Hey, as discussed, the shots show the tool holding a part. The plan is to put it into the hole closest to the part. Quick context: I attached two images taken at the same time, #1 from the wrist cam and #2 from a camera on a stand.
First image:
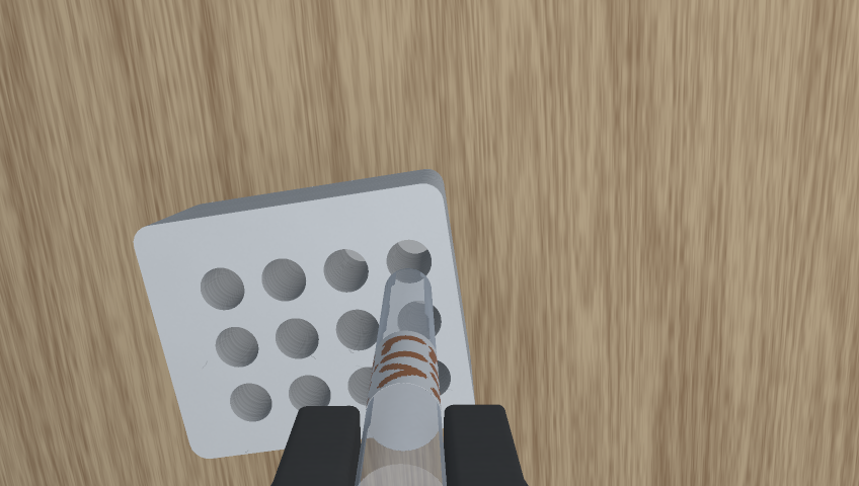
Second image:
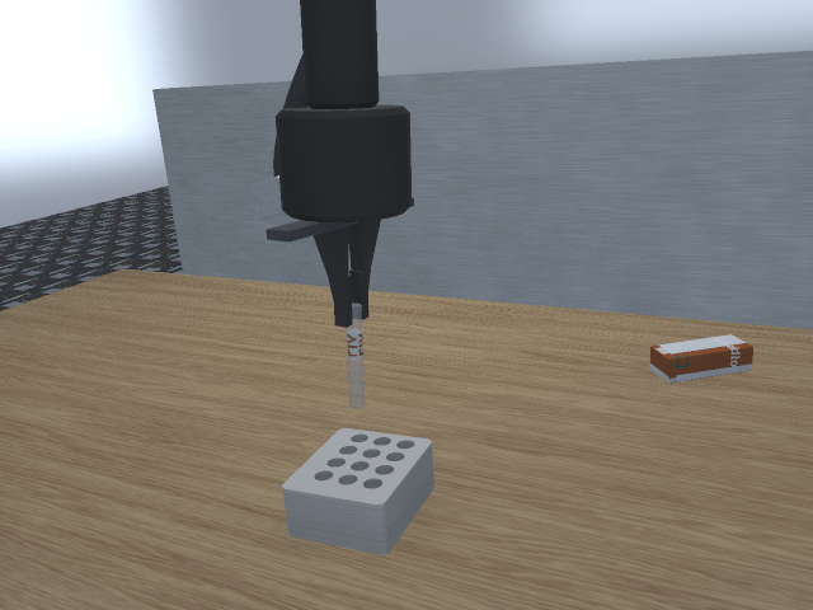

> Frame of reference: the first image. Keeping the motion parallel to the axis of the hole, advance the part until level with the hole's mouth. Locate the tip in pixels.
[413, 261]

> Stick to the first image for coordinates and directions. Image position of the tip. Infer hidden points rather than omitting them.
[408, 289]

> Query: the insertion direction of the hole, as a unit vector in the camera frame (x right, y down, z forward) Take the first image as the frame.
[0.02, -0.23, 0.97]

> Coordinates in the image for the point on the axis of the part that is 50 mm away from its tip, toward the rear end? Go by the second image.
[354, 332]

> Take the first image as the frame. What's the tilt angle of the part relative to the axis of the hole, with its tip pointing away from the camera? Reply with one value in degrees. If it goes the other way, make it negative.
-1

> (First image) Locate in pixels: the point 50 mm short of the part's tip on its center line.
[403, 413]

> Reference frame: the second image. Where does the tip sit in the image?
[357, 406]

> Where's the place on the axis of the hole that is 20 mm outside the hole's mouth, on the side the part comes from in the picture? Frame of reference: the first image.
[403, 285]

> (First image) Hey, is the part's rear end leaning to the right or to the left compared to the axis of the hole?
Right

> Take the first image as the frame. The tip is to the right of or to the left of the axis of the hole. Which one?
Right

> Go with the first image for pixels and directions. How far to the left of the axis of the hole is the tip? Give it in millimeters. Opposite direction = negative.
-1

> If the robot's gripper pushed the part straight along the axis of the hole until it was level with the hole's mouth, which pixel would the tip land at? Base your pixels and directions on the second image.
[360, 437]

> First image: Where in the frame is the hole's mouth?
[409, 261]

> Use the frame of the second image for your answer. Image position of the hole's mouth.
[359, 438]

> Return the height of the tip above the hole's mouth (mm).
23 mm

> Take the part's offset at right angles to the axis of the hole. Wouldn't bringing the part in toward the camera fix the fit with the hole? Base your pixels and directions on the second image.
Yes

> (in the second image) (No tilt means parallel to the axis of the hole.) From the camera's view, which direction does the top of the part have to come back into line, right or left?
Left
